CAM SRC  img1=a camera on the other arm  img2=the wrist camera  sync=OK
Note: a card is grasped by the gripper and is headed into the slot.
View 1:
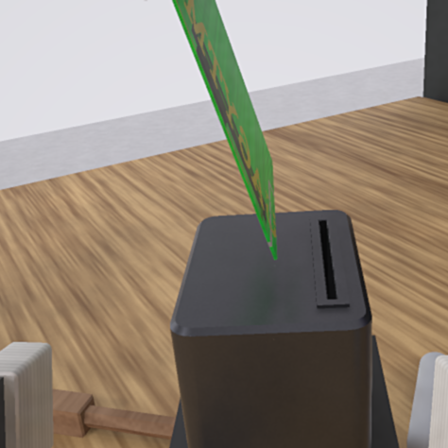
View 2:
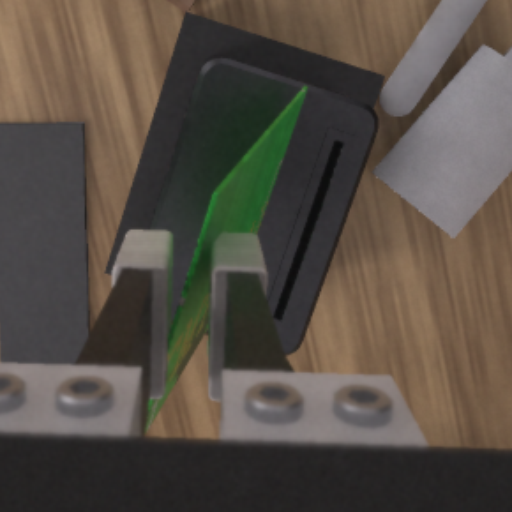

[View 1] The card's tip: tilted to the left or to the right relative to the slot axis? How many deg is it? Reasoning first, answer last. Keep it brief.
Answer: Tip at [273, 206]
50 mm back along its center line: [220, 63]
If it were straight, that would be at [263, 42]
The difference has a component of 41.6 px to the left
At about 3.57 px/mm, that's 41.6 / 3.57 = 11.7 mm
Its back end leans asin(11.7 / 50) = 14° that way, so its tip points to the right
Answer: right, 14 deg
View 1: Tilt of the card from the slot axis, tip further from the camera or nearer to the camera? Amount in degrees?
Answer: further, 13 deg
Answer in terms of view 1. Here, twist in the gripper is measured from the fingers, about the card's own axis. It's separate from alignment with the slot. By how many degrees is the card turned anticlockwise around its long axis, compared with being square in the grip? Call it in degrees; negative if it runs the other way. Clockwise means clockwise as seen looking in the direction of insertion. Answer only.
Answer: -15
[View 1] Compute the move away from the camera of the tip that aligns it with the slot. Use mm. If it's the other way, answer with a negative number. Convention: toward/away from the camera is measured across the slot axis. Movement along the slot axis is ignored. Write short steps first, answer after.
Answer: View 1: tip at [273, 206], slot at [327, 254]
View 2: tip at [275, 177], slot at [308, 232]
Let g be the gap along the axis, d the offset away from view 1's camera, and s the offset to the right in view 1
s ≈ -15.9 mm
In view 1 it looks 15.8 mm out along the axis: 0.9 g + 0.43 d + 0.02 s = 15.8
In view 2 it looks -17.4 mm out along the axis: 0.28 g - 0.65 d + 0.7 s = -17.4
Solving: g = 11.0 mm, d = 14.4 mm
Answer: -14.4
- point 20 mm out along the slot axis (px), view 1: [325, 193]
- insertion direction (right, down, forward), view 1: [0.08, 0.88, 0.46]
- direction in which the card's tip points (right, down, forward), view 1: [0.32, 0.72, 0.62]
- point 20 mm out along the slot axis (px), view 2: [318, 250]
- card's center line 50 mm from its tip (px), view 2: [227, 248]
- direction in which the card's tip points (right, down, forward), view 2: [0.30, -0.28, 0.91]
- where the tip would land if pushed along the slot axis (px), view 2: [271, 170]
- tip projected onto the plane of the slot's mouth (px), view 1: [275, 238]
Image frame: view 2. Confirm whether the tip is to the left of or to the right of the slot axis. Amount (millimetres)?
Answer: left, 10.9 mm
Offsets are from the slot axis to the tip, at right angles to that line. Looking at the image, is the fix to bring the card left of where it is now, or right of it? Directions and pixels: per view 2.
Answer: The fix is to bring it right.
